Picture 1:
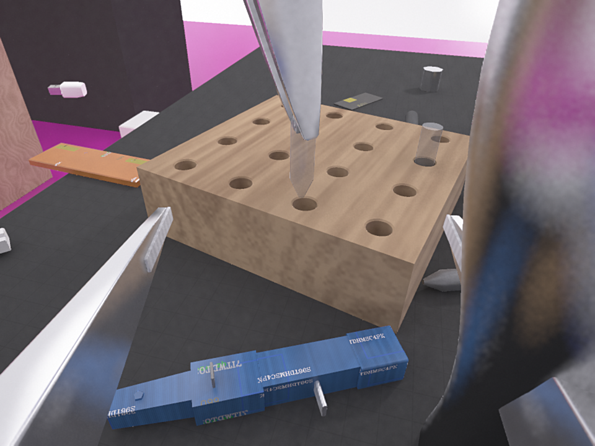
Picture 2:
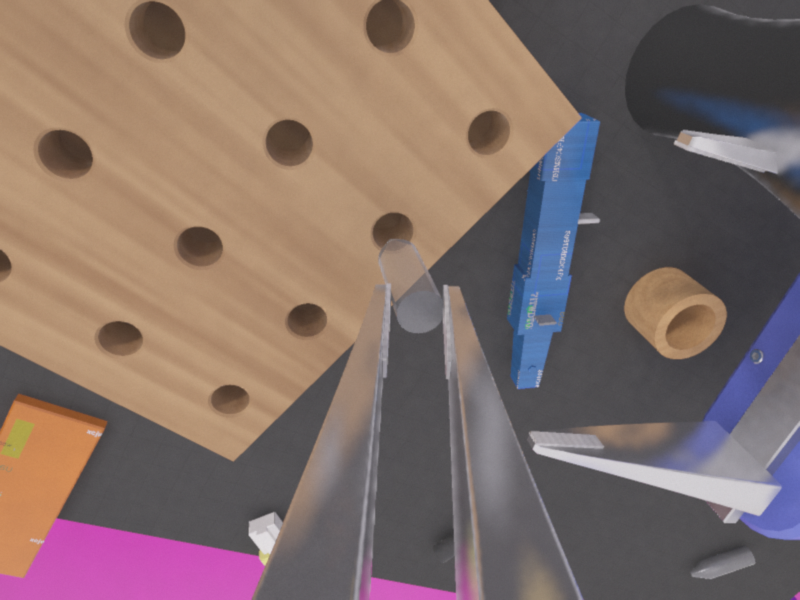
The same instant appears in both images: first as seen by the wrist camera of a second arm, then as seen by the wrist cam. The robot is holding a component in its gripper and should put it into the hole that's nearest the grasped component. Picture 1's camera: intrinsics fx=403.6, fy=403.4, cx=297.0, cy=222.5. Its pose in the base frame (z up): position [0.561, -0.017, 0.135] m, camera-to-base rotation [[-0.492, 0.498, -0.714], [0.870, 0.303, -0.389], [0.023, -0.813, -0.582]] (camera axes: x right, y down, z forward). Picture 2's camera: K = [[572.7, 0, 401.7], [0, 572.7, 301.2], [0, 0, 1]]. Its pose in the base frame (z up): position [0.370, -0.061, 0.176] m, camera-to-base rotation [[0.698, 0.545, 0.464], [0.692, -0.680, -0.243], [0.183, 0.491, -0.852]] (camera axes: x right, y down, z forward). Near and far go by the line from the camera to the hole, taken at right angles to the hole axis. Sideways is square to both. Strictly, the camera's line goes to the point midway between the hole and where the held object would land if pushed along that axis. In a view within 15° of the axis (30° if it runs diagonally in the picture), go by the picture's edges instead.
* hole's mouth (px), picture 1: (304, 203)
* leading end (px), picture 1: (301, 196)
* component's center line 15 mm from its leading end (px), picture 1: (302, 165)
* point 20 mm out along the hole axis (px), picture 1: (306, 162)
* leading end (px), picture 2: (392, 243)
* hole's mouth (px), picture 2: (393, 232)
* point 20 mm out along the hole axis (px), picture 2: (408, 266)
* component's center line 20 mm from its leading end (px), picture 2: (407, 278)
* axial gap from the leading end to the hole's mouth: 3.1 mm
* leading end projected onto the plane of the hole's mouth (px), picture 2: (390, 238)
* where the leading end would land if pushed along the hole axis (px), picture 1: (300, 202)
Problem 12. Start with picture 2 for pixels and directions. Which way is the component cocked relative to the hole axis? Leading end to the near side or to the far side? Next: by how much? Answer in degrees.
0°
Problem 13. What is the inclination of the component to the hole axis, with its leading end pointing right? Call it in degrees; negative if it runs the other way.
0
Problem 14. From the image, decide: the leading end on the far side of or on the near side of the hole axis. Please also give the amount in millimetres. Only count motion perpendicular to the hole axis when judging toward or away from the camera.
1.1 mm to the far side
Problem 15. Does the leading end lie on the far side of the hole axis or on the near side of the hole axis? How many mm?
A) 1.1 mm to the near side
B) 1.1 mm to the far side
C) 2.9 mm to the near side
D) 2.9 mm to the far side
B
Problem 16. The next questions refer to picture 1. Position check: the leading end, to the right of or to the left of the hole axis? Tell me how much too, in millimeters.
1.7 mm left
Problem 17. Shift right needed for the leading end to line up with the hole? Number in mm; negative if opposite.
1.7
